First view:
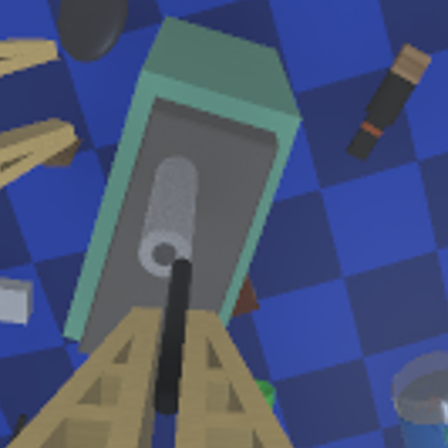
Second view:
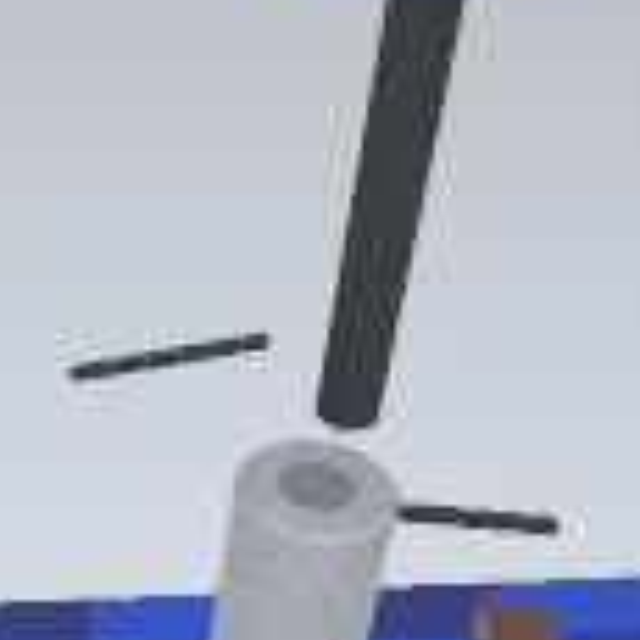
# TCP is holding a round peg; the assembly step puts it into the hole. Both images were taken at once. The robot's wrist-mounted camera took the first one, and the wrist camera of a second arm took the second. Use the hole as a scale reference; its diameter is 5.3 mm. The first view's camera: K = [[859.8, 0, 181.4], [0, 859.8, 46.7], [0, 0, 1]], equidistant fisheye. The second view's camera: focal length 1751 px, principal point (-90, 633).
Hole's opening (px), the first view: (164, 254)
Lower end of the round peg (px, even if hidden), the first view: (182, 266)
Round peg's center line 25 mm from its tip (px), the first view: (175, 322)
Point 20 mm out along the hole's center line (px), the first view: (157, 297)
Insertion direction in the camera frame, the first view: [0.04, -0.17, 0.98]
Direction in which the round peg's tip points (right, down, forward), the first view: [0.04, -0.16, 0.99]
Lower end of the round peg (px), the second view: (345, 419)
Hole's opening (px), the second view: (317, 485)
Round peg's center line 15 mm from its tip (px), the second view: (383, 223)
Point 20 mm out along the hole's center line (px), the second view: (368, 223)
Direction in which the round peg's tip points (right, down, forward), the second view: [0.02, 0.73, 0.69]
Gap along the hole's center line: 3.0 mm
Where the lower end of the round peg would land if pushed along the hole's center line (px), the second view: (338, 454)
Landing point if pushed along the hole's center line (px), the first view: (182, 260)
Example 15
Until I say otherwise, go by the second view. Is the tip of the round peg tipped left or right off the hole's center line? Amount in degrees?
0 degrees
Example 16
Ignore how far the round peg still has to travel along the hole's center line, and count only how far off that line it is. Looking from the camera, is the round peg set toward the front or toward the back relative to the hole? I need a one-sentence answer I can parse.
It is set toward the back.
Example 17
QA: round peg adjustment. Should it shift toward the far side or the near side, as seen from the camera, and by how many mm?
Near side, 3.8 mm
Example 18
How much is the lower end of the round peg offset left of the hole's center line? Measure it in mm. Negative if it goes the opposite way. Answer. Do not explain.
-1.0
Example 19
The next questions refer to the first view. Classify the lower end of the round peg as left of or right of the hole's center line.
Right
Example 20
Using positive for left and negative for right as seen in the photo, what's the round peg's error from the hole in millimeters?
-3.9 mm
